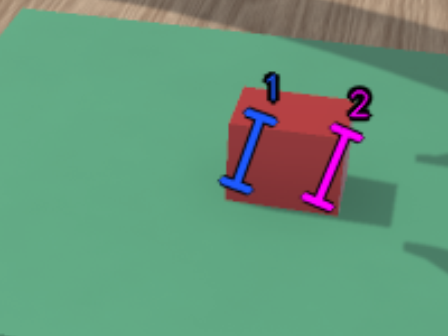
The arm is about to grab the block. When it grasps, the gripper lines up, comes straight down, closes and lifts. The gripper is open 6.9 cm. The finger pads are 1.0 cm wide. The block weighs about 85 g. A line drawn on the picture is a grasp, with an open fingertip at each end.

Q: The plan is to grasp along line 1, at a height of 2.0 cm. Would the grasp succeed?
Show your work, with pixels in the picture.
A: Open fingertips: (236, 185) and (260, 117)
Way in: clear.
The fingers overlap it by 2.3 cm from their tips.
Width at the pads: 3.9 cm
Once gripped, the pads press on it head-on.
Weight: about 85 g
Center of mass: (289, 150), 2.0 cm horizontally from the middle of where it's gripped
The pads can hold that.
Answer: Yes.
